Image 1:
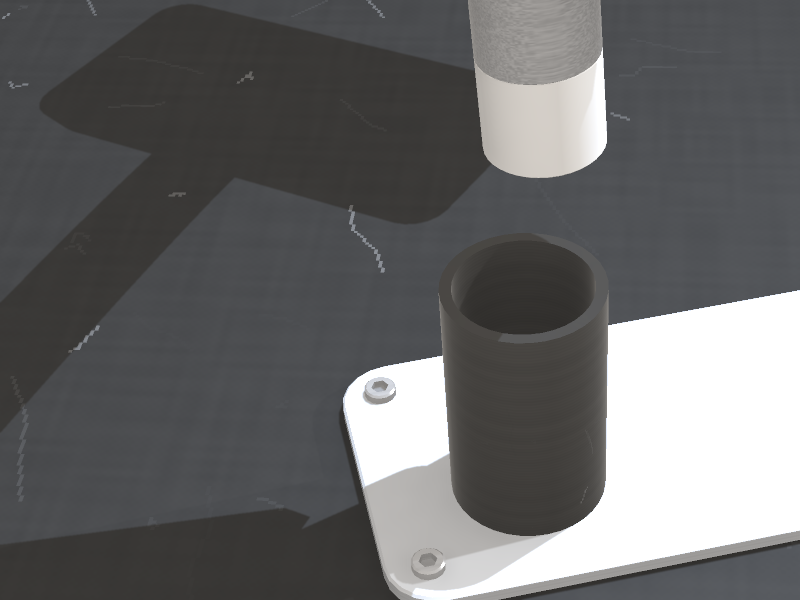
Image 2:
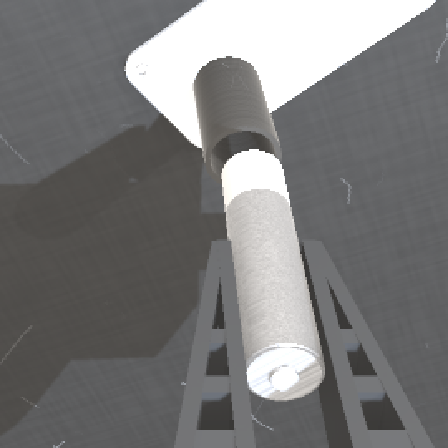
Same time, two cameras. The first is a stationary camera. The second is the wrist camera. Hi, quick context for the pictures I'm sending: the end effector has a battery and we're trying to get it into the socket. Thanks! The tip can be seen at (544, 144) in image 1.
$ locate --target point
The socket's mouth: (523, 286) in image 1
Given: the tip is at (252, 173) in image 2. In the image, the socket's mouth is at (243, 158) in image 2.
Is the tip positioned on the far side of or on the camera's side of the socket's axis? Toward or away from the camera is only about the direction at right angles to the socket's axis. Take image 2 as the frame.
camera's side
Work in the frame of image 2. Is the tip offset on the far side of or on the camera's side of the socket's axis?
camera's side
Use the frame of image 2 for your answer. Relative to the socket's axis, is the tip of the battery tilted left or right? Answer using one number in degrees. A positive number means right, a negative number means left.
3
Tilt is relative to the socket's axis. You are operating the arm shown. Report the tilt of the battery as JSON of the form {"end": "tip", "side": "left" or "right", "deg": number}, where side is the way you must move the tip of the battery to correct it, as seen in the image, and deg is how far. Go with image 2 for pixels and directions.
{"end": "tip", "side": "left", "deg": 3}
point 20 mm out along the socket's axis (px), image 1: (519, 148)
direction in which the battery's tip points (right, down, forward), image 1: [0.11, 0.77, 0.63]
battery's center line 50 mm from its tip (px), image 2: (283, 374)
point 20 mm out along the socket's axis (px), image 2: (256, 215)
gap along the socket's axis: 15 mm
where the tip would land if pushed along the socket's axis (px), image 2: (242, 132)
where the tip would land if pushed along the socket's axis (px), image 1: (546, 245)
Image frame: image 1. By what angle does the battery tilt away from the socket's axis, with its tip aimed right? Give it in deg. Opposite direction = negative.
3
